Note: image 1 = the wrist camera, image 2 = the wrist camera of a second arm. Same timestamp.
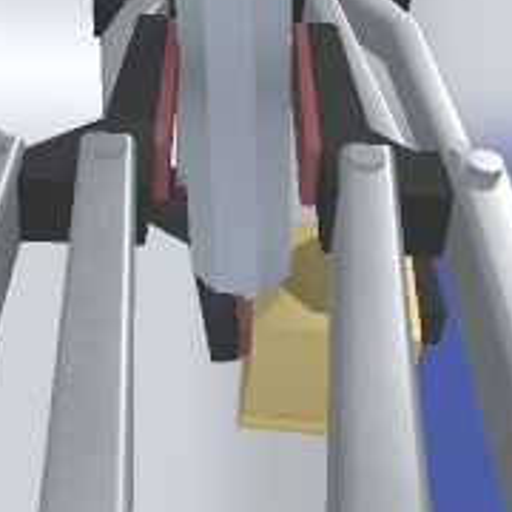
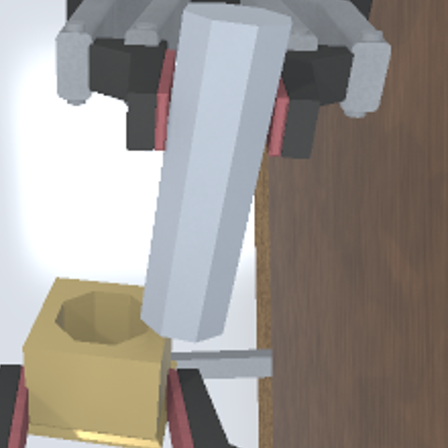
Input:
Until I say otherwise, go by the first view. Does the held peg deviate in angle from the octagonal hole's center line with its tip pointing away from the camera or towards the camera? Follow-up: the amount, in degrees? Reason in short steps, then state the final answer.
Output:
If it were straight, the held peg would be seen about 49° from end-on
It's seen about 47° from end-on
Its tail end leans 49 - 47 = 2° towards the camera, so its tip points away from the camera
Final answer: 2 degrees away
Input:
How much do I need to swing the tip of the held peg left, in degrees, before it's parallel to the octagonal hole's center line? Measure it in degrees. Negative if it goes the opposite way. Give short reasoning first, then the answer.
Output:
Tip at (242, 258)
50 mm back along its center line: (235, 16)
If it were straight, that would be at (261, 12)
The difference has a component of 24.5 px left
At about 6.34 px/mm, that's 24.5 / 6.34 = 3.9 mm
Its tail end leans asin(3.9 / 50) = 4° that way, so its tip points right
Final answer: 4
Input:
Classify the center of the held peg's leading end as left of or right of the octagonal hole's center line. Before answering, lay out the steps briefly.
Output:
Tip at (242, 258), octagonal hole at (335, 274)
Gap along the axis ≈ 1.9 mm
Pushed straight in, it lands at (241, 266)
Its miss has a component of 94.4 px left
Scale that way ≈ 5.53 px/mm
Offset = 94.4 / 5.53 = 17.1 mm
Final answer: left
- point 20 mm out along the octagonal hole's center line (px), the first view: (347, 185)
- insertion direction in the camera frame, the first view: [-0.07, 0.89, 0.44]
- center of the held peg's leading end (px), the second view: (183, 317)
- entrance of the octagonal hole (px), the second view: (103, 316)
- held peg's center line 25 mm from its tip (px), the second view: (203, 208)
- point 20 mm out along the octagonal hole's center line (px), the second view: (104, 233)
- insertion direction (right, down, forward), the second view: [0.00, 0.81, 0.59]
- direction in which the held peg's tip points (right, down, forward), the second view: [-0.09, 0.82, 0.57]
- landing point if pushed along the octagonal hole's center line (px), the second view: (182, 324)
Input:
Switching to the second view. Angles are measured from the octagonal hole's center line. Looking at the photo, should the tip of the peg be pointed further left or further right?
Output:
It should be pointed further right.
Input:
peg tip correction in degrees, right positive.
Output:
5
